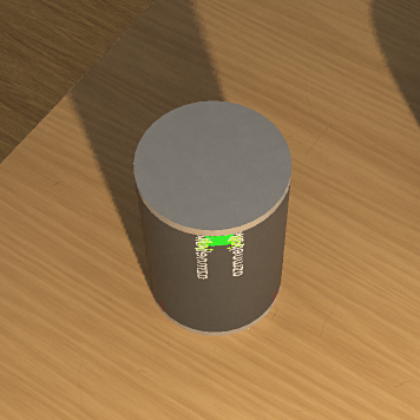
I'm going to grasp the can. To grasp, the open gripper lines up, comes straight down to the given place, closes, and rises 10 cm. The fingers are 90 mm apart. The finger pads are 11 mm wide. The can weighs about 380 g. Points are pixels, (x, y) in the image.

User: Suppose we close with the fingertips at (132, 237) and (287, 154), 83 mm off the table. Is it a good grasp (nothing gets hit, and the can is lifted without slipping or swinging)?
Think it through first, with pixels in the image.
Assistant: Way in: clear.
The fingers overlap it by 27 mm from their tips.
Width at the pads: 73 mm
Once gripped, the pads press on it head-on.
Weight: about 380 g
Center of mass: (214, 225), 1 mm horizontally from the middle of where it's gripped
The pads can hold that.
Answer: Yes.
